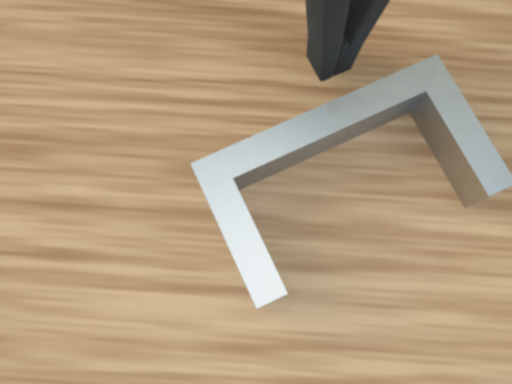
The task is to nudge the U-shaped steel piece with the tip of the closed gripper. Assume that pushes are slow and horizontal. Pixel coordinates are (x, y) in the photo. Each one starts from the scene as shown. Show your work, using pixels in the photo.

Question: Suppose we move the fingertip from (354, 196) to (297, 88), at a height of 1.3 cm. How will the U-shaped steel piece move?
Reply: Center of mass: (336, 159)
The line of the push goes through the center of mass.
That leaves almost no lever to turn it.
Answer: It slides along with almost no turn.

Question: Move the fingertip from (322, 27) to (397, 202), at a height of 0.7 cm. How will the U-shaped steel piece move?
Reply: Center of mass: (336, 159)
Looking along the push, its line passes 2.3 cm left of the center of mass.
Pushing on the left turns it clockwise.
Answer: It slides, and turns clockwise by about 35° (seen from above).

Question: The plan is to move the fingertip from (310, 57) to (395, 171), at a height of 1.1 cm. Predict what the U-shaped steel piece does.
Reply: Center of mass: (336, 159)
Looking along the push, its line passes 2.3 cm left of the center of mass.
Pushing on the left turns it clockwise.
Answer: It slides, and turns clockwise by about 30° (seen from above).

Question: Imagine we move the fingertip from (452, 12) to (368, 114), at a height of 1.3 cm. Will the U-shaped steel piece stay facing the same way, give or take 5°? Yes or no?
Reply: Center of mass: (336, 159)
Looking along the push, its line passes 0.2 cm right of the center of mass.
The fingertip meets that side 65° from head-on, so it slides along it, and the force ends up left of the center of mass.
That turns it clockwise.
Answer: No

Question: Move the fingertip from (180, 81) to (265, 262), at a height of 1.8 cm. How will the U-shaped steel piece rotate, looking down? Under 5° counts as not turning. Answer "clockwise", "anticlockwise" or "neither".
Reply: Center of mass: (336, 159)
Looking along the push, its line passes 5.6 cm right of the center of mass.
Pushing on the right turns it counterclockwise.
Answer: anticlockwise
